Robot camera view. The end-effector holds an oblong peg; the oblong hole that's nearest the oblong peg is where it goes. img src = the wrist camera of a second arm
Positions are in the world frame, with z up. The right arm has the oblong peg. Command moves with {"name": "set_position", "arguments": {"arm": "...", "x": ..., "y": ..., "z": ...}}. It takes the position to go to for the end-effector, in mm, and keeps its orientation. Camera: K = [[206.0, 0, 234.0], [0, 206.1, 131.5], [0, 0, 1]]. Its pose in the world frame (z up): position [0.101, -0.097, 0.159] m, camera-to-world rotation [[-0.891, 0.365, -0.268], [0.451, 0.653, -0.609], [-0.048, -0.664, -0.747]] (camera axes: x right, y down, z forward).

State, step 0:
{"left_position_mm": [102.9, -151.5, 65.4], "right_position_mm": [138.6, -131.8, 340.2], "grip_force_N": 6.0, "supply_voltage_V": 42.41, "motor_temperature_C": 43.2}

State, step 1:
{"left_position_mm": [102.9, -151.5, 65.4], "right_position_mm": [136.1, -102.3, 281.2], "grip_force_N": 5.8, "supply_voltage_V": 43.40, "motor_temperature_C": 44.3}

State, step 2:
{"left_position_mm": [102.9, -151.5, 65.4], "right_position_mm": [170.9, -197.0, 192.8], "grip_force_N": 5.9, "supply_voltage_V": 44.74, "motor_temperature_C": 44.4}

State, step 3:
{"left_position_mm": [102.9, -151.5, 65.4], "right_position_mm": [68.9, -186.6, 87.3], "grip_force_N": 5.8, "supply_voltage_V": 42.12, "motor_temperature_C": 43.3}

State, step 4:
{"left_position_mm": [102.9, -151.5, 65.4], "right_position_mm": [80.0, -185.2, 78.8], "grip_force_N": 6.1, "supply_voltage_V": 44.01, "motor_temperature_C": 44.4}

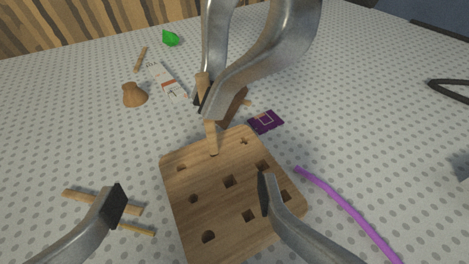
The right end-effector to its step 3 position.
{"name": "set_position", "arguments": {"arm": "right", "x": 68.9, "y": -186.6, "z": 87.3}}
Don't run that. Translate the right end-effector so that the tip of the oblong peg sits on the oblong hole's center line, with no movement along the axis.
{"name": "set_position", "arguments": {"arm": "right", "x": 80.0, "y": -185.2, "z": 78.8}}
